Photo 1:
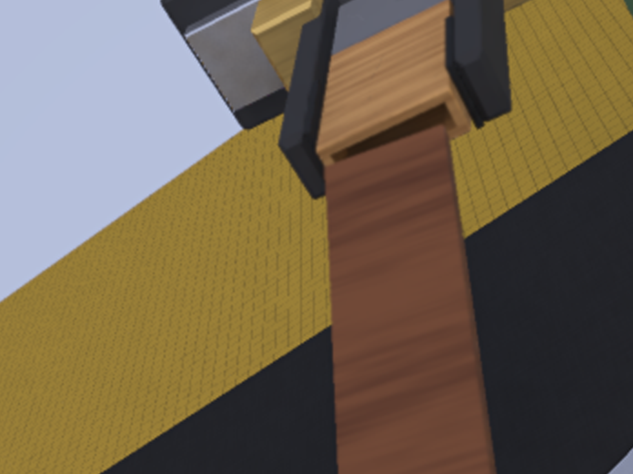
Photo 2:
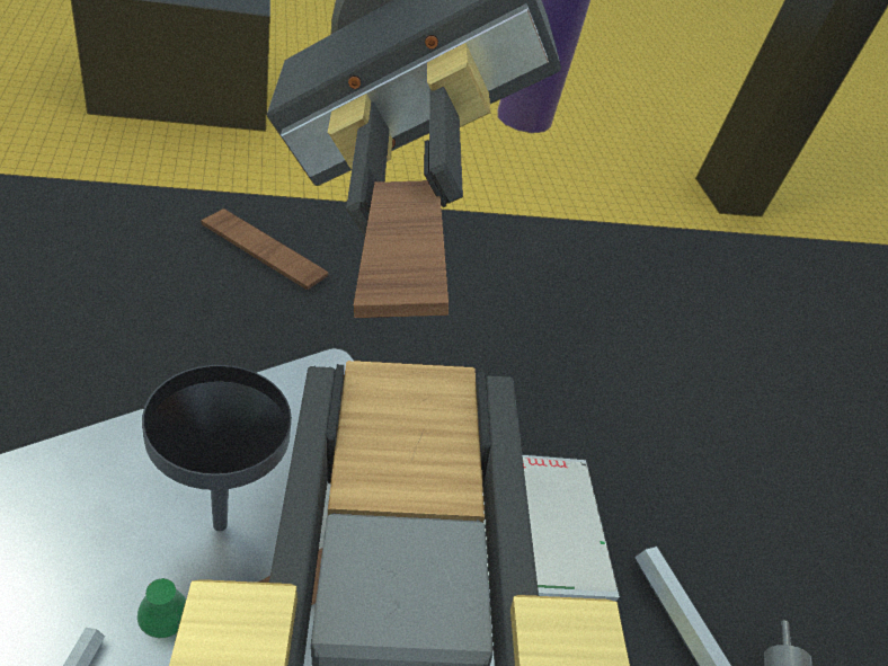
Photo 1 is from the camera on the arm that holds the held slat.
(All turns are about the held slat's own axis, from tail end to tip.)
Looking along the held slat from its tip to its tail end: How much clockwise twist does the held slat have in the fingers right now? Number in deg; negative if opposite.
24
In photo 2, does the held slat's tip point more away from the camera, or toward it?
Toward
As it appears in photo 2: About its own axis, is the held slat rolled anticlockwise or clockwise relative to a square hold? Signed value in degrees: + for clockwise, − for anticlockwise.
24
